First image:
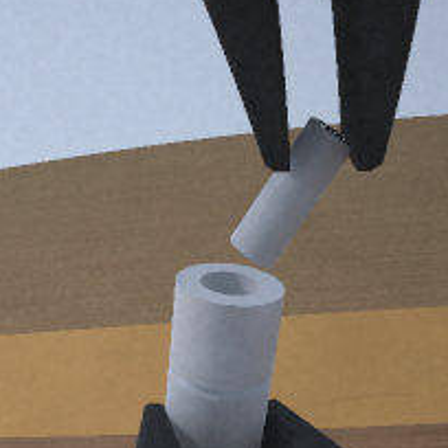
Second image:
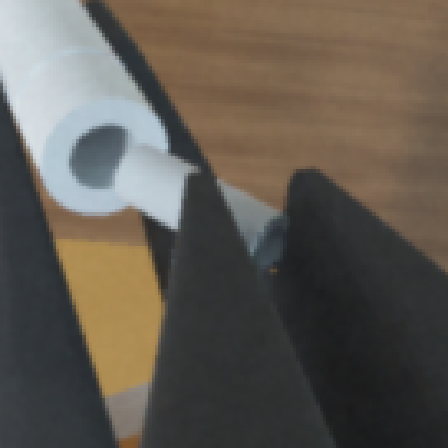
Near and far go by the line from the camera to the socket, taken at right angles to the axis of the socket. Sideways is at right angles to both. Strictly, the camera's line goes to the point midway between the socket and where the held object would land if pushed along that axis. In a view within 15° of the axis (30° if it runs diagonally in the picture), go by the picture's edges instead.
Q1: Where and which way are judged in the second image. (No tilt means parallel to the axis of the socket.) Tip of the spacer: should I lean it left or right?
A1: Right.
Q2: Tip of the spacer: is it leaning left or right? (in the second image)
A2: Left.
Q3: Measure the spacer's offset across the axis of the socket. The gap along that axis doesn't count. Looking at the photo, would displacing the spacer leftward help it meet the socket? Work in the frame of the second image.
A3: Yes
